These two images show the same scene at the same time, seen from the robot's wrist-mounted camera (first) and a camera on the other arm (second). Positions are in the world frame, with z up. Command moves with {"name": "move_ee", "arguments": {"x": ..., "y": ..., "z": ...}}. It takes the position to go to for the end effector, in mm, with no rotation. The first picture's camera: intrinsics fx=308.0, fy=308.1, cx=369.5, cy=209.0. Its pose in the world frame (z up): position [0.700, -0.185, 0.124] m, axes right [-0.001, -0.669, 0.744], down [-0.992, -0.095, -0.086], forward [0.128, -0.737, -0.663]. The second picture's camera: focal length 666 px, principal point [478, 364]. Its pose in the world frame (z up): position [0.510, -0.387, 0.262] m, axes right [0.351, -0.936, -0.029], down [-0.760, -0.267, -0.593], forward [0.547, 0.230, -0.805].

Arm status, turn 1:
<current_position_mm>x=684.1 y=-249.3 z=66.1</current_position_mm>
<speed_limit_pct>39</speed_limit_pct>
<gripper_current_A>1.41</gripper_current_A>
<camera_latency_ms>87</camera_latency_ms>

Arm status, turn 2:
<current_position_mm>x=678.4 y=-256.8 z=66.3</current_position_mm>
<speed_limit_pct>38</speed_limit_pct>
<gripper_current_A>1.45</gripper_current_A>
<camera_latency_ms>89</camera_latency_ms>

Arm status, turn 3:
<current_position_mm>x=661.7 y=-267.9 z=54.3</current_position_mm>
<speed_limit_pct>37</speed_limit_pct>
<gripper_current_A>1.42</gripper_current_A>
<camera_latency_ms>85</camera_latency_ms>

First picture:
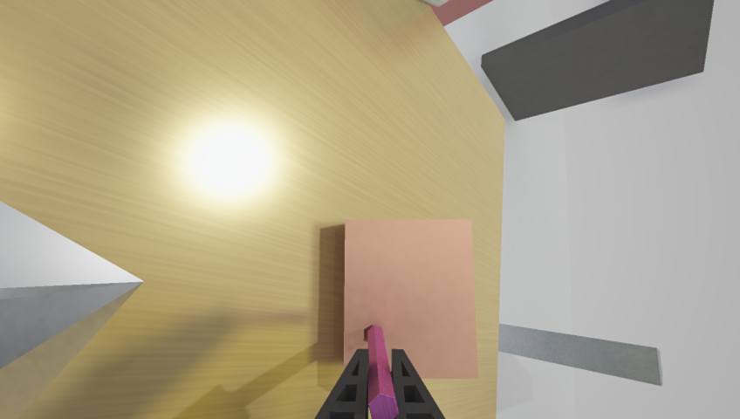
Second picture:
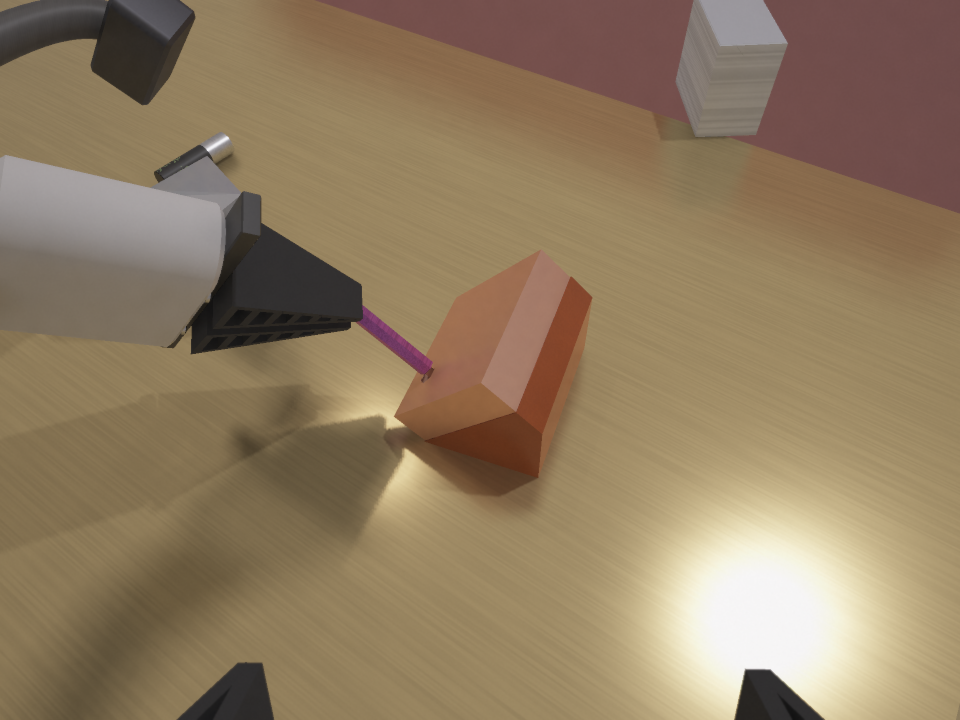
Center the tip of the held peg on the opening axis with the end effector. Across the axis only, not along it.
{"name": "move_ee", "arguments": {"x": 660.4, "y": -266.5, "z": 52.8}}

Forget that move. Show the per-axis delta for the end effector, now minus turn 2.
x=-16.7 y=-11.1 z=-12.0

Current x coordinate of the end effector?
661.7
